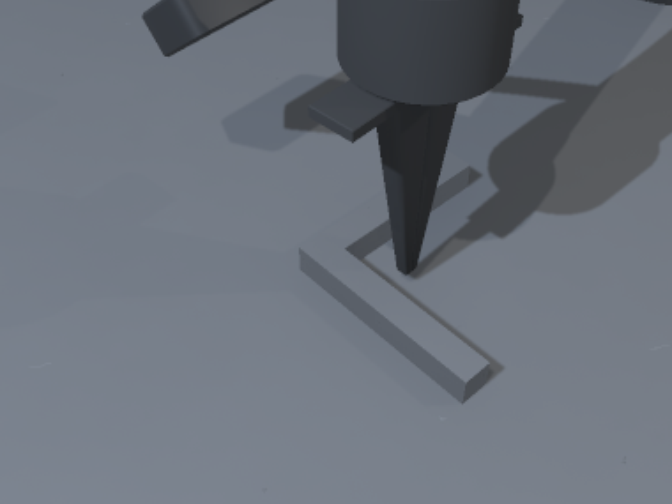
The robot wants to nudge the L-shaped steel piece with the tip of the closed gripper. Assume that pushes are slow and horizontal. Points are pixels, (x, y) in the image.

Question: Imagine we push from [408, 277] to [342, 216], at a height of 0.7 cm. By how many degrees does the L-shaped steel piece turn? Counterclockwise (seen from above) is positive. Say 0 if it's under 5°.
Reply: 0
